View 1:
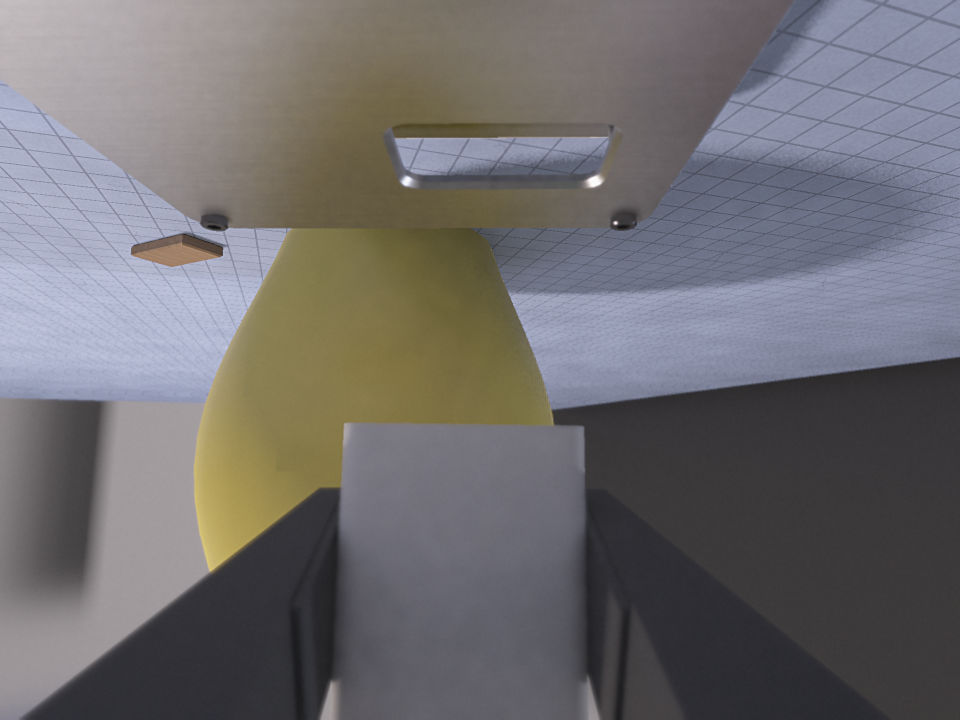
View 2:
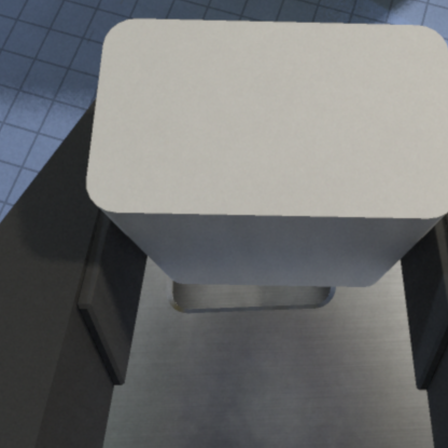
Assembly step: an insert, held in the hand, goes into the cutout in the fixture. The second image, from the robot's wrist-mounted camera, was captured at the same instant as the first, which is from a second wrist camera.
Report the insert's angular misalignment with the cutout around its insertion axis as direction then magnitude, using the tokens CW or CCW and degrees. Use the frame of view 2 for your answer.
CW 3
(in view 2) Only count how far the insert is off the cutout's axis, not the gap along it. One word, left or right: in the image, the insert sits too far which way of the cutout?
right
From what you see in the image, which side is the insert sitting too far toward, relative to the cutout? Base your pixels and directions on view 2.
The right
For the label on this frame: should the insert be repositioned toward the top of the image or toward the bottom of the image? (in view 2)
Top
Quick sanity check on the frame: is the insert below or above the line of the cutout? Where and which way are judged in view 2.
Below
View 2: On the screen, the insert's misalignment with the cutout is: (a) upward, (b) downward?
(b) downward
